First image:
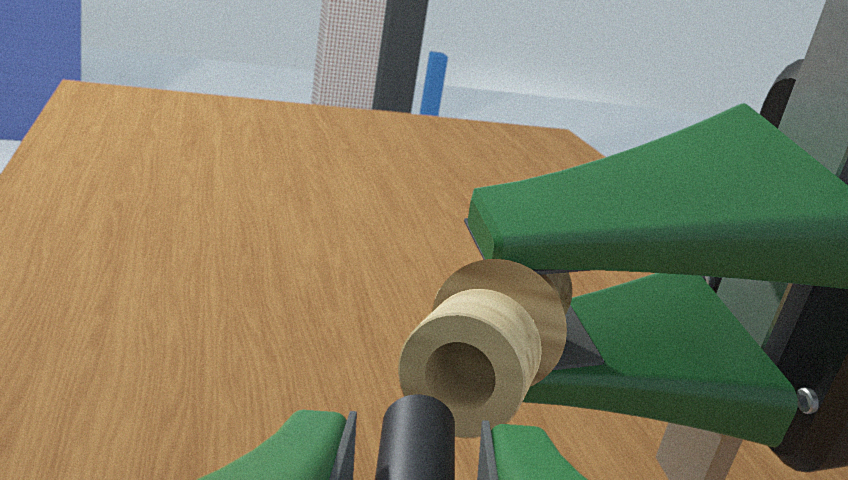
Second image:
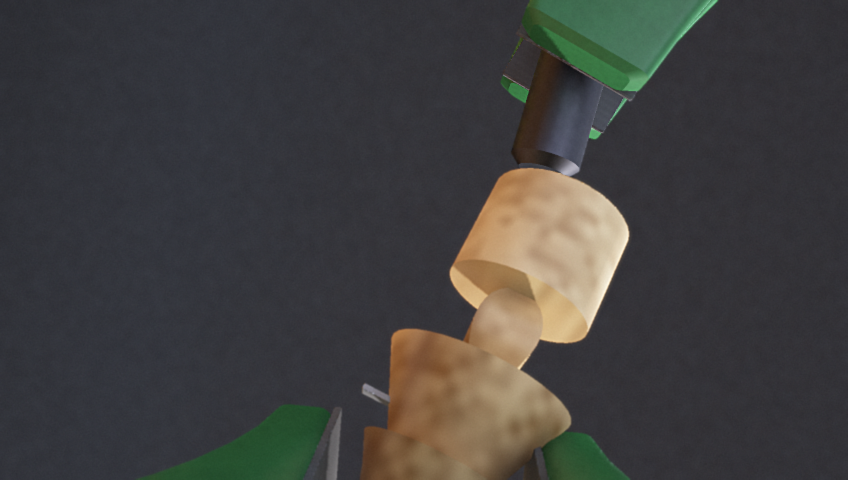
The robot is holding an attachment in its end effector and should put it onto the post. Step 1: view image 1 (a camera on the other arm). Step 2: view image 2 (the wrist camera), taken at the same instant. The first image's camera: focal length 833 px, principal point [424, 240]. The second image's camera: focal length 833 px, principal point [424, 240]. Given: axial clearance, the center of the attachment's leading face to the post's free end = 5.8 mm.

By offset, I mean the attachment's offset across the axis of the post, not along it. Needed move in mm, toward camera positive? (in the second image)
-5 mm
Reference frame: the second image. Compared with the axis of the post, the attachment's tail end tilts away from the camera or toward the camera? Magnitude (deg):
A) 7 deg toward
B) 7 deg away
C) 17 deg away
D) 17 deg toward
D
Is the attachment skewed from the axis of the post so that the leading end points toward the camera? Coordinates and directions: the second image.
No
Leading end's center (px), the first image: [459, 376]
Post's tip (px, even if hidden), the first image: [419, 418]
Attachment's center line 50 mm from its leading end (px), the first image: [523, 291]
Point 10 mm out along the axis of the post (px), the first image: [422, 378]
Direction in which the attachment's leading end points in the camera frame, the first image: [-0.29, 0.18, -0.94]
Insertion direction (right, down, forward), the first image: [-0.04, 0.39, -0.92]
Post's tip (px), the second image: [541, 171]
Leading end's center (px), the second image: [560, 212]
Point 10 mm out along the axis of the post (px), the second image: [521, 241]
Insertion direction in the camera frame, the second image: [0.29, -0.95, 0.14]
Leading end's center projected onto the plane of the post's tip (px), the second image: [572, 170]
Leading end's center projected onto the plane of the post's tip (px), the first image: [460, 400]
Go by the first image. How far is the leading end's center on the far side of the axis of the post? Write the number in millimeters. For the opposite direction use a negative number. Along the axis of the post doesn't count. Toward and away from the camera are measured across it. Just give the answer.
-3
